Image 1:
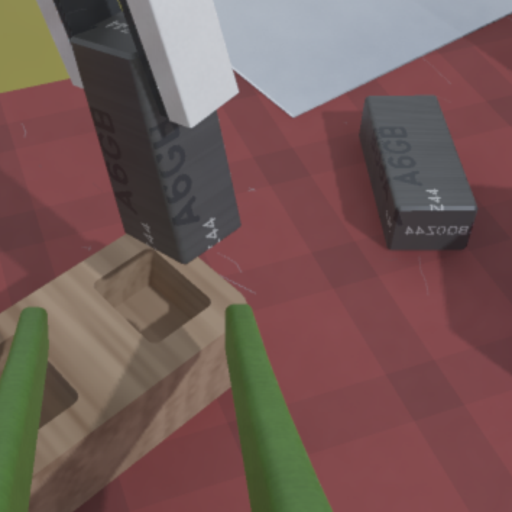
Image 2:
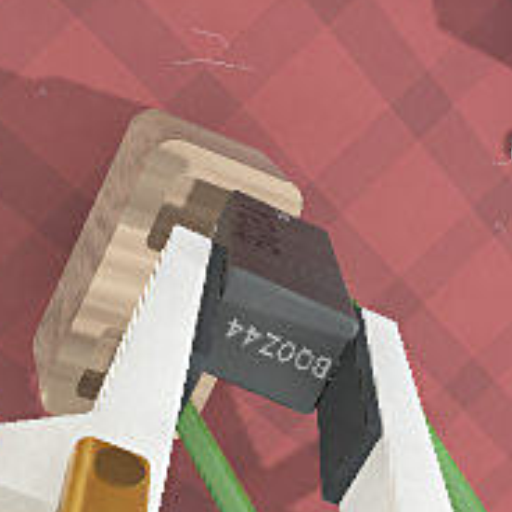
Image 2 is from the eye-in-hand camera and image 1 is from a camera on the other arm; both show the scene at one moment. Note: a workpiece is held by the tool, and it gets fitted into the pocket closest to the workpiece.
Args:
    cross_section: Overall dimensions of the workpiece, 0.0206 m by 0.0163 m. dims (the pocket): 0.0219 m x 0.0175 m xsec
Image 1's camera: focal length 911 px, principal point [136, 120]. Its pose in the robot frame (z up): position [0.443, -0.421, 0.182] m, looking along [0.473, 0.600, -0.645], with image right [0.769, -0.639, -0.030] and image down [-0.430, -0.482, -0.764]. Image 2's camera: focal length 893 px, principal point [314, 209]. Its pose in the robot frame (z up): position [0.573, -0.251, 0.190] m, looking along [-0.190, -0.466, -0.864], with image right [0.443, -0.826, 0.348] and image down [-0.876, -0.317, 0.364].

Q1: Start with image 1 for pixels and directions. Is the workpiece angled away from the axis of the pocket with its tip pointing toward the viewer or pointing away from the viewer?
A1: toward

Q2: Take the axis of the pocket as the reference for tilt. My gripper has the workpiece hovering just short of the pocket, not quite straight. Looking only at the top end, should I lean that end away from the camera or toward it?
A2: Toward the camera.

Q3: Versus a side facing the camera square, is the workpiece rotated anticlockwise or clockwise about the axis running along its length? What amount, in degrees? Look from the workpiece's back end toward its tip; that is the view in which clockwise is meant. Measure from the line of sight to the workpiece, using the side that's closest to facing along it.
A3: 32.6° anticlockwise

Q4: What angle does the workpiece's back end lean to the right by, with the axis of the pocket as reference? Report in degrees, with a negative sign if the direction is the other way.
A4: -11.7
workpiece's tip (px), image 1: [182, 230]
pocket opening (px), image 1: [151, 293]
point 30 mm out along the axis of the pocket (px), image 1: [148, 196]
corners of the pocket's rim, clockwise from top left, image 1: [90, 284], [149, 245], [214, 302], [153, 346]
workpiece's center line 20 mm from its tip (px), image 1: [161, 147]
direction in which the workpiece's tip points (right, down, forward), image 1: [0.23, 0.87, 0.44]
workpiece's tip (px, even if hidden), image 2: [264, 247]
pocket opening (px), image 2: [207, 225]
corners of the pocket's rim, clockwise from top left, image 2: [177, 170], [270, 205], [235, 277], [142, 246]
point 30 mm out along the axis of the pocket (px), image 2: [248, 289]
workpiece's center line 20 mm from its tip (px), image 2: [267, 283]
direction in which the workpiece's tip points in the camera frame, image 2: [-0.08, -0.26, 0.96]
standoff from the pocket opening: 19.7 mm
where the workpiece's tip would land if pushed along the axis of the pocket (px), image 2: [235, 209]
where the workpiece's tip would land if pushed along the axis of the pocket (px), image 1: [182, 292]

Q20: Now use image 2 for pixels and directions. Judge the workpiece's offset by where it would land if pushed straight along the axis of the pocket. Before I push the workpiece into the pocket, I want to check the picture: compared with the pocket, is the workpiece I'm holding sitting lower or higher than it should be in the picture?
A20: higher

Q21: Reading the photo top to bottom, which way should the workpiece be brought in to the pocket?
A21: Toward the bottom

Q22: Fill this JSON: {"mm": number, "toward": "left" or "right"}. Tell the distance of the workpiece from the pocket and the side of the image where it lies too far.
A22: {"mm": 6.2, "toward": "right"}
